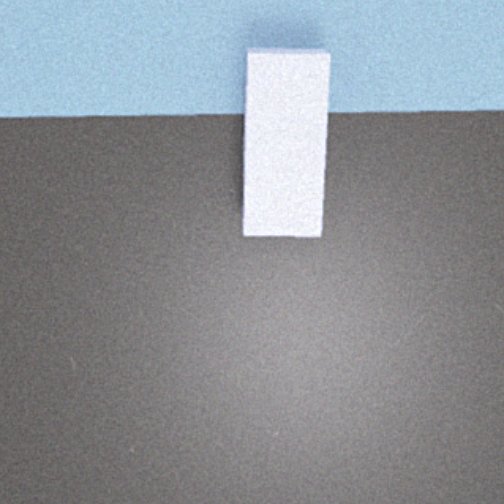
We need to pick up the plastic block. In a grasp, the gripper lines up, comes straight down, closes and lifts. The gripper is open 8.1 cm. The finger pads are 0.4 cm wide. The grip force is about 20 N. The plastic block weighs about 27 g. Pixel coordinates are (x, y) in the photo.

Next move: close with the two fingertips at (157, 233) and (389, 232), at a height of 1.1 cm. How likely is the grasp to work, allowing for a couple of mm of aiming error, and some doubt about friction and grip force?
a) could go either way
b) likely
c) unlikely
a
